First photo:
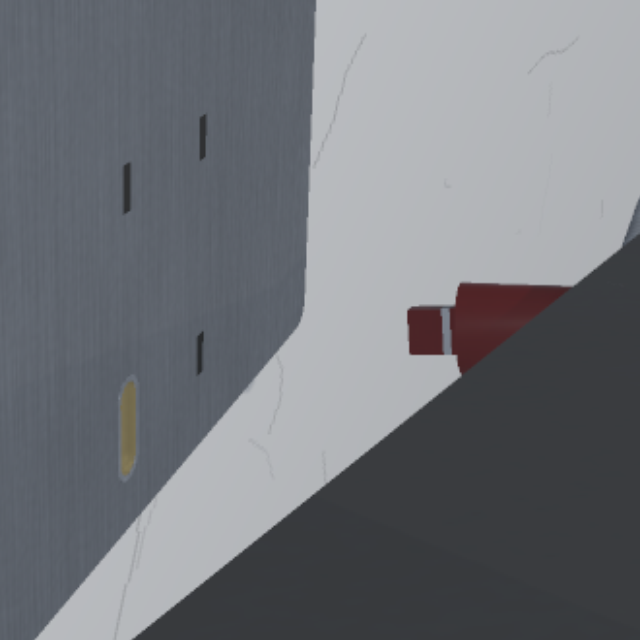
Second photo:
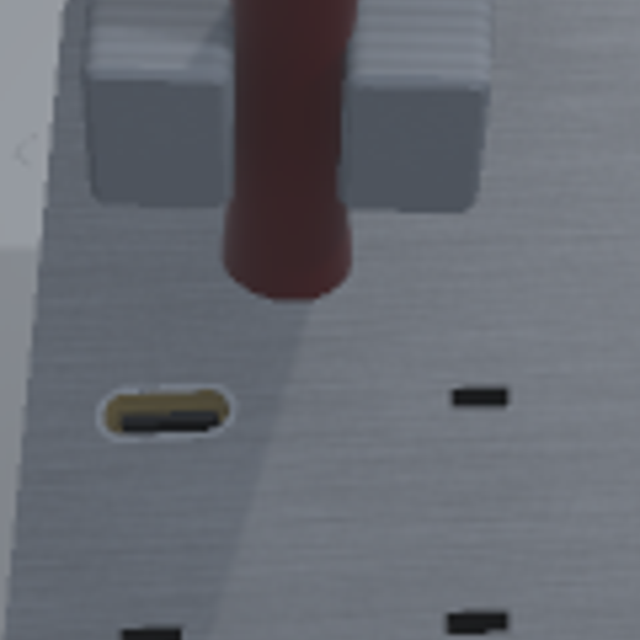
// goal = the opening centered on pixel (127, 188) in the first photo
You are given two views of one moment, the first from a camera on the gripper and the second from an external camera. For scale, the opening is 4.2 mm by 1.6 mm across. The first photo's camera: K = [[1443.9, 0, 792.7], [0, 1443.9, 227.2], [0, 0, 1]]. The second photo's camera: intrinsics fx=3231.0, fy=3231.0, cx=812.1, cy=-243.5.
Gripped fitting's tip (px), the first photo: (410, 330)
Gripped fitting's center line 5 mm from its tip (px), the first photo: (468, 329)
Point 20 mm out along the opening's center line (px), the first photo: (371, 220)
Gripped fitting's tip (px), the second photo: (285, 286)
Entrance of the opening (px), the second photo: (479, 397)
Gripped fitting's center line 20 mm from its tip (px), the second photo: (290, 142)
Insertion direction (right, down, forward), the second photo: [0.01, 0.56, 0.83]
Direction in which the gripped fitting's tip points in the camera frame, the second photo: [-0.15, 0.56, 0.82]
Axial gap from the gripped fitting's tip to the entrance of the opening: 23 mm
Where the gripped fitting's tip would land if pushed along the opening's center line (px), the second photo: (333, 428)
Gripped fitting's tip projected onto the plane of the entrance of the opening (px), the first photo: (136, 295)
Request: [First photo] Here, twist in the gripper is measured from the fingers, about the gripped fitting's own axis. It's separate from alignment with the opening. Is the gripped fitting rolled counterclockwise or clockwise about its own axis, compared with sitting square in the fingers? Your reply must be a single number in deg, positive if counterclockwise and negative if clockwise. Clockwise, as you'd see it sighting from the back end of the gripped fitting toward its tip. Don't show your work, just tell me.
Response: -9.4
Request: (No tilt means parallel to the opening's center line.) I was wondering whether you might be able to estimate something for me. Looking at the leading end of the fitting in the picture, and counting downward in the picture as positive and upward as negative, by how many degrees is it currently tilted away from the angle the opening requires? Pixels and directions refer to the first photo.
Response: +8.3°
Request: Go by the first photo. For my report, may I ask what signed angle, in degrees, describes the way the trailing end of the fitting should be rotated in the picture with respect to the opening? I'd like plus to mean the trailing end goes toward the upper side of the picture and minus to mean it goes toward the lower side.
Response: -8.3°
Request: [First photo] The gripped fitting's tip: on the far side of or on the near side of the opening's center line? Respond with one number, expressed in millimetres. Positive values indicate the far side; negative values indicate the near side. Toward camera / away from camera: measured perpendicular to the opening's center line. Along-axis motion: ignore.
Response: 6
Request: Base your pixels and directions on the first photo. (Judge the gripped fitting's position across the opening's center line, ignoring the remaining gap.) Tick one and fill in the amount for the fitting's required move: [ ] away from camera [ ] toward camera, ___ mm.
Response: Toward camera, 6 mm
